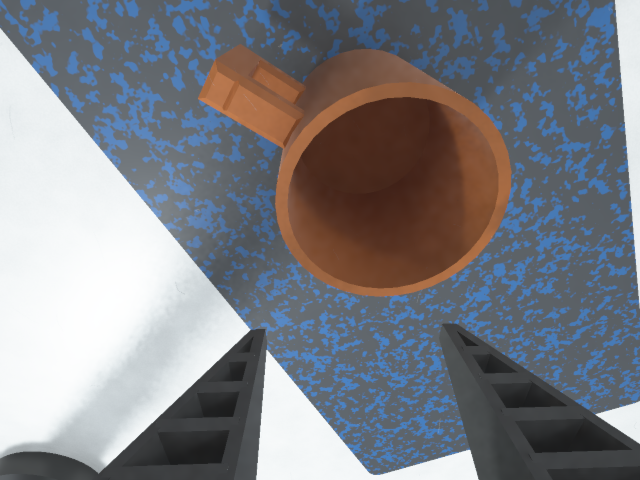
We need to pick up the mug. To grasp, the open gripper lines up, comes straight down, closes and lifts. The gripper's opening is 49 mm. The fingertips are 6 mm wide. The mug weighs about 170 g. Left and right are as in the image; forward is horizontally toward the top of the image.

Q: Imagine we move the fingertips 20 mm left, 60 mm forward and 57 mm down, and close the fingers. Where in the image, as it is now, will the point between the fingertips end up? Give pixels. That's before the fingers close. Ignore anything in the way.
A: (282, 71)

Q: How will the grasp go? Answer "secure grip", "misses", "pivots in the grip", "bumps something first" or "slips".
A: bumps something first
